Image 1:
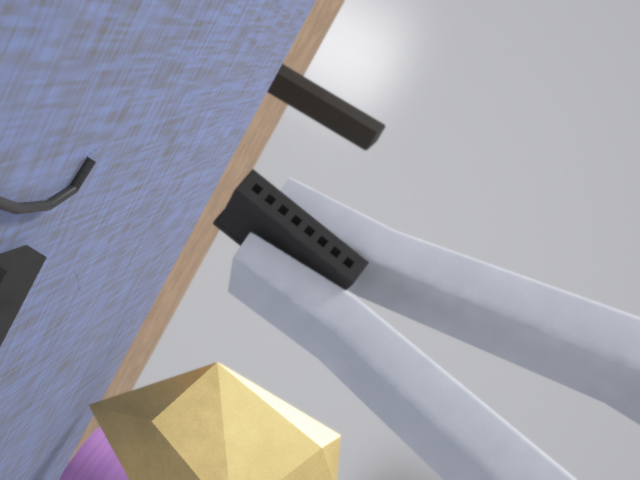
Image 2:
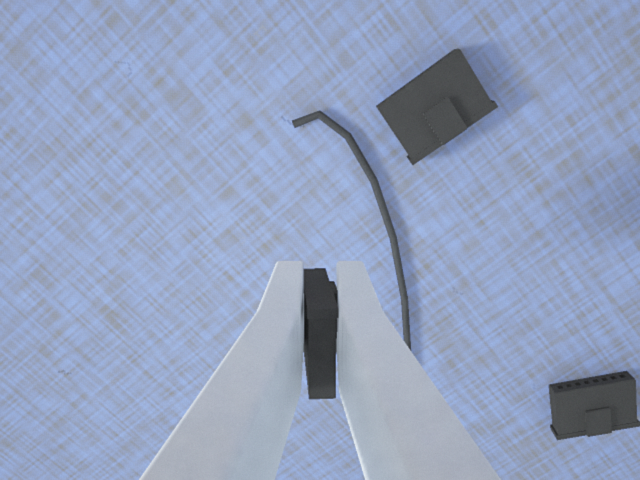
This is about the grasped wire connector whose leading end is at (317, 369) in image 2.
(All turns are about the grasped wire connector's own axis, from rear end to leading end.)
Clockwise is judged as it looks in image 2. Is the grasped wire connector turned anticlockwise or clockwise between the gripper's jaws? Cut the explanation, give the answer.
Anticlockwise
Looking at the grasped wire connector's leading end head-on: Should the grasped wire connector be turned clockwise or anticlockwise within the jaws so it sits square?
Anticlockwise
